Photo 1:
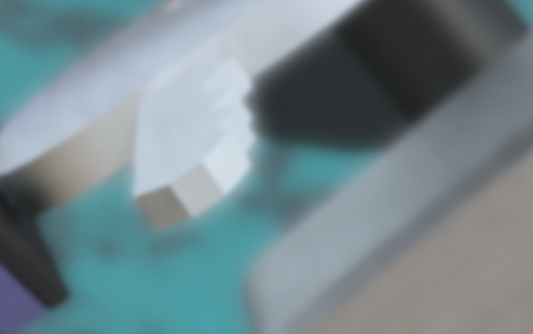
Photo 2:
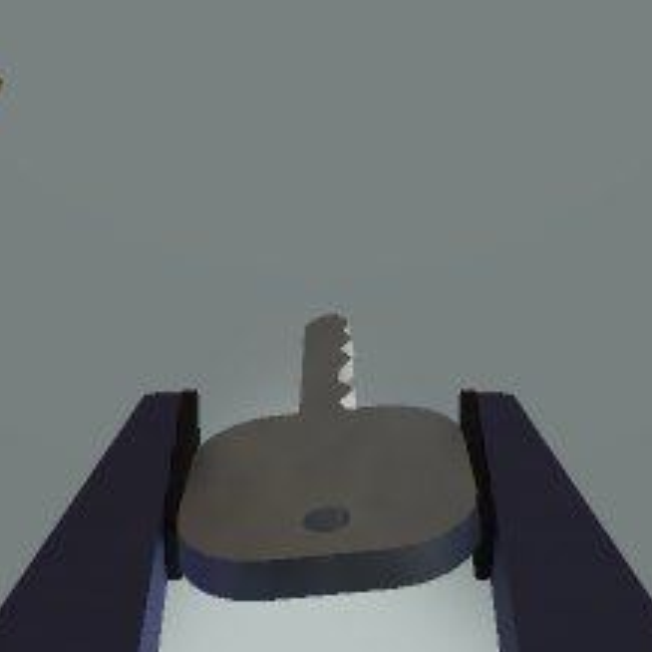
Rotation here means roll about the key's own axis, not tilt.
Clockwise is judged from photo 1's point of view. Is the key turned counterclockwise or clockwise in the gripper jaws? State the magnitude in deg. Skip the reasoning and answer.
5.2° clockwise
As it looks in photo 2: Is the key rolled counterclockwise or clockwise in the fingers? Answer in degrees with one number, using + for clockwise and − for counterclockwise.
-5.2
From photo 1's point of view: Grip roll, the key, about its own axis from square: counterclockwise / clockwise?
Clockwise
